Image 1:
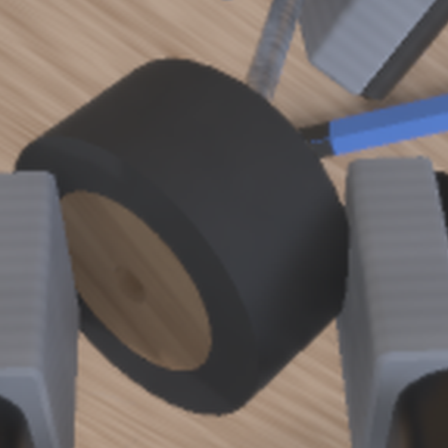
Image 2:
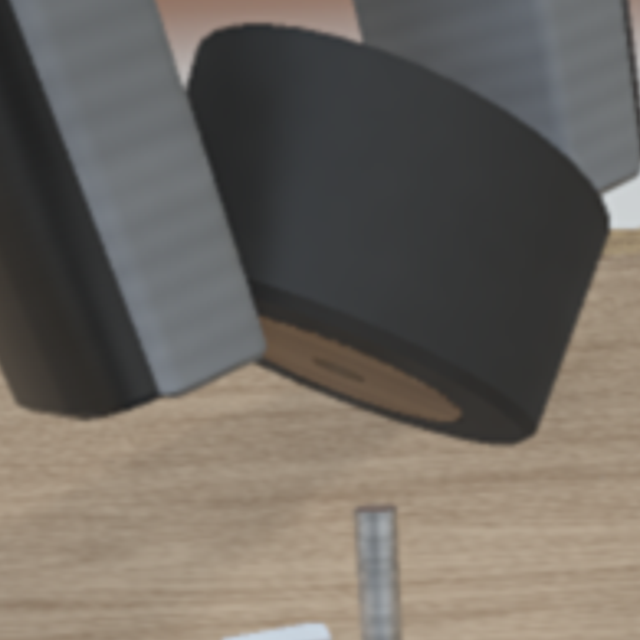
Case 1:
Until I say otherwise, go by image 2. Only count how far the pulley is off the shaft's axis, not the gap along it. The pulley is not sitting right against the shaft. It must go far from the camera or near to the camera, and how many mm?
Near to the camera, by 3.1 mm.
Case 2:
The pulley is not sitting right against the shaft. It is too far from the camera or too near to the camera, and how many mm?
Too far from the camera, by 3.1 mm.
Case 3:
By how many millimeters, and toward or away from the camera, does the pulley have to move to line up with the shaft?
3.1 mm toward the camera.
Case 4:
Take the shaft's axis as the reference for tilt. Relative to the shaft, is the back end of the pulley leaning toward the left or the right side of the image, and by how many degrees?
Toward the right side, 23 degrees
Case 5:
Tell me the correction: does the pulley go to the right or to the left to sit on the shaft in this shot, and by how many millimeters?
To the right, 2.2 millimeters
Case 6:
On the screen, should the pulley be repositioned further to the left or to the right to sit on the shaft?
It should be repositioned further to the right.
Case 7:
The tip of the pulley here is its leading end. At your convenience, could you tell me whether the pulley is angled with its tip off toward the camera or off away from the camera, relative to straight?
Toward
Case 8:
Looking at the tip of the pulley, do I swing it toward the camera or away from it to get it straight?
Away
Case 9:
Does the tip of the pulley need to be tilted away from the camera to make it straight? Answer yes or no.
yes
